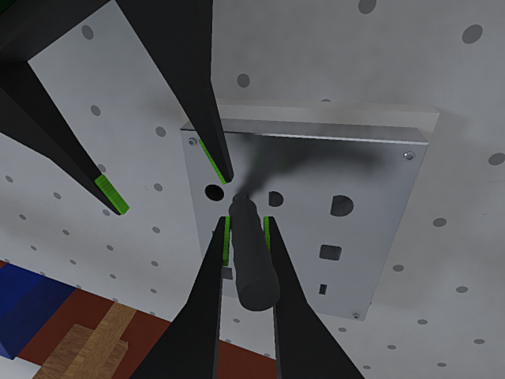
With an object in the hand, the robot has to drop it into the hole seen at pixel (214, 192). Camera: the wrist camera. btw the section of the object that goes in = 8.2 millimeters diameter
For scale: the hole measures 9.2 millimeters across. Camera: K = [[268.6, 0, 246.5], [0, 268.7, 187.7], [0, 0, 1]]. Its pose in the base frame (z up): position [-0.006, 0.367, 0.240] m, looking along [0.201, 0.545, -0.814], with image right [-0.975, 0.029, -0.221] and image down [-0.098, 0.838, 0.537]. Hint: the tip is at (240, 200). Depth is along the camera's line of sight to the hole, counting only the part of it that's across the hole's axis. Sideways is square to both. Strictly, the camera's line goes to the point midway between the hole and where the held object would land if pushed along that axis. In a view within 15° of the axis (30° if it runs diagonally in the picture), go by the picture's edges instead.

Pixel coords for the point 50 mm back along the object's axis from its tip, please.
(255, 272)
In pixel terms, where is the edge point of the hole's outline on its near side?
(217, 186)
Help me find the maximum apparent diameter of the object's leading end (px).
16 px
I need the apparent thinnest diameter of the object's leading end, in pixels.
14 px
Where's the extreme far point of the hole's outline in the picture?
(211, 199)
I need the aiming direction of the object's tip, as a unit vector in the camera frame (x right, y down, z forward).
[-0.11, -0.41, 0.91]
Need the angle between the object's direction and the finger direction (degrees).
22°
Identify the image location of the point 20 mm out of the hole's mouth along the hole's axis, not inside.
(199, 218)
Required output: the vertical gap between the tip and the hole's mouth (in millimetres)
2 mm
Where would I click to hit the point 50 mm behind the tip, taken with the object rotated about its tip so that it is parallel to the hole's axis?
(203, 287)
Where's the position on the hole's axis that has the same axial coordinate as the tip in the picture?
(213, 195)
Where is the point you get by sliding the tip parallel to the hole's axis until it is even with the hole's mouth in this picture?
(241, 197)
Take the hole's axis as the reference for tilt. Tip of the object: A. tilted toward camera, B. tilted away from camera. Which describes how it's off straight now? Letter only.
B
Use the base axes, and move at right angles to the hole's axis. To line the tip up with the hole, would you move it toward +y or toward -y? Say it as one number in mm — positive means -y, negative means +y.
1
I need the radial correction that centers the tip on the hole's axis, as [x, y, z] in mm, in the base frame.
[13.7, -1.3, 0.0]
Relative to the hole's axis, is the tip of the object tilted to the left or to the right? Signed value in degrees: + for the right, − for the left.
-14
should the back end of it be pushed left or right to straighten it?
left
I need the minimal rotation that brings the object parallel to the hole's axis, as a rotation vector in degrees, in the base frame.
[-9, 19, 0]
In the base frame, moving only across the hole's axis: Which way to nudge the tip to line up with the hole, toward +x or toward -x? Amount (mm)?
+x, 14 mm
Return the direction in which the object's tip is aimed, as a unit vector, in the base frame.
[0.33, 0.15, -0.93]
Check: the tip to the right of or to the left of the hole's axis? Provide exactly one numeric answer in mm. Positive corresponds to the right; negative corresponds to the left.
13
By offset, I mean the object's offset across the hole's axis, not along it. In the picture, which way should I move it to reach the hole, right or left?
left
